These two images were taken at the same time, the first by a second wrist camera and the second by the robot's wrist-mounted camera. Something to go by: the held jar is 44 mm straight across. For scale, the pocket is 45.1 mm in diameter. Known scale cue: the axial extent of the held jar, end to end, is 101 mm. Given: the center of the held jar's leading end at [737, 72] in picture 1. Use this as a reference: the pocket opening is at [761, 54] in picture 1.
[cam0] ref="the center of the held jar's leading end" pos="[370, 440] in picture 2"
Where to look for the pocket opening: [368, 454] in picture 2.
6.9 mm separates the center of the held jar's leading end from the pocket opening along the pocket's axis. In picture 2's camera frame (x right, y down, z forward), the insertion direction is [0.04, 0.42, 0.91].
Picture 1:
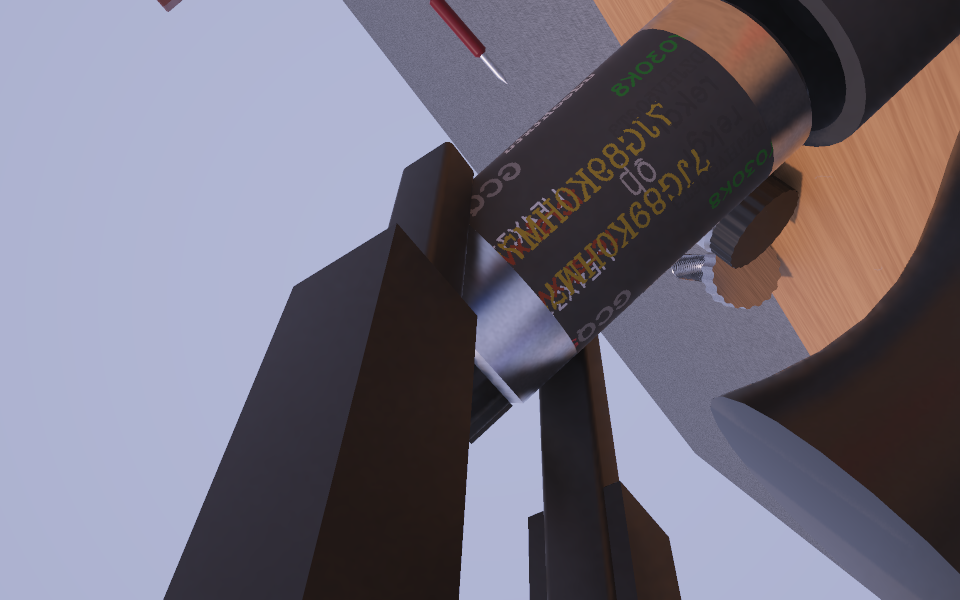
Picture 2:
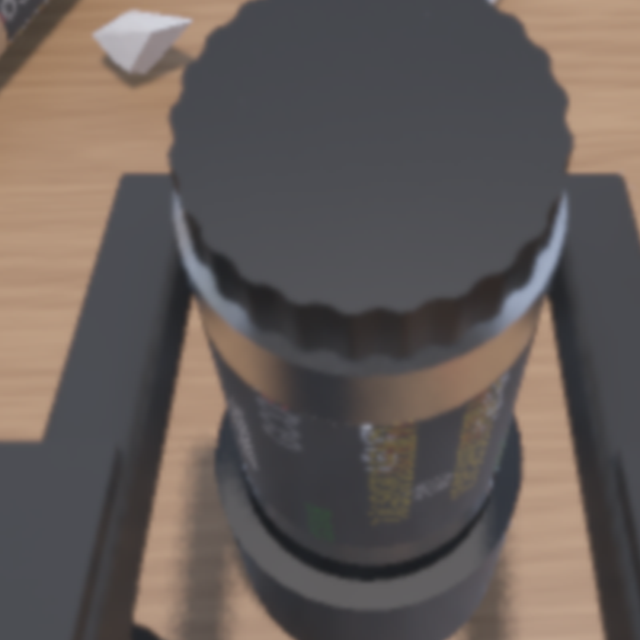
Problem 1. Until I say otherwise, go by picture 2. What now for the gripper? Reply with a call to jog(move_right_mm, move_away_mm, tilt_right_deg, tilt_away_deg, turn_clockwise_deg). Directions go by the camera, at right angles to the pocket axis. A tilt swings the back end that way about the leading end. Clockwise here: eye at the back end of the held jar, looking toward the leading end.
jog(-0.4, -0.3, 0, 0, 0)
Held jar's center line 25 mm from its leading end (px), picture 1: [658, 144]
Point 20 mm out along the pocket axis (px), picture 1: [698, 111]
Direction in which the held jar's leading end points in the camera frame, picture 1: [0.74, -0.67, 0.06]
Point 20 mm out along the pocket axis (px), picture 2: [368, 416]
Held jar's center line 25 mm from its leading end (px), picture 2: [370, 388]
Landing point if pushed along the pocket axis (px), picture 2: [370, 452]
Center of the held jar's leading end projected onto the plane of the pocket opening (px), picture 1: [759, 52]
